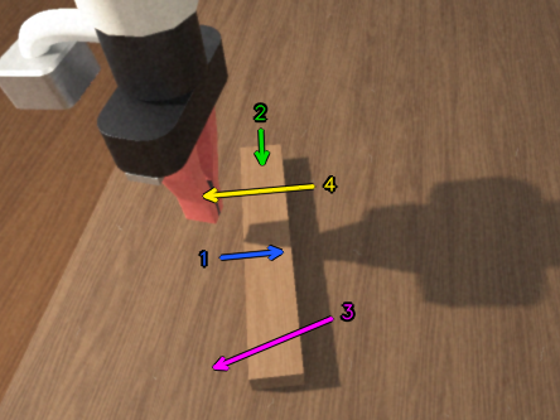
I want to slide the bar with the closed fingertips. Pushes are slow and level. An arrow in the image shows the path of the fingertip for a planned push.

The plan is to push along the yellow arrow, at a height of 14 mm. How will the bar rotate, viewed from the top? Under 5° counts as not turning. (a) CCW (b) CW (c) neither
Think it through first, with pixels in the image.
The push goes from [312, 186] to [205, 196].
In the image, it goes mostly left.
The center of mass is at [268, 251].
The push's line passes above the center of mass.
Pushing left, above the center of mass, turns it counterclockwise.
Answer: a
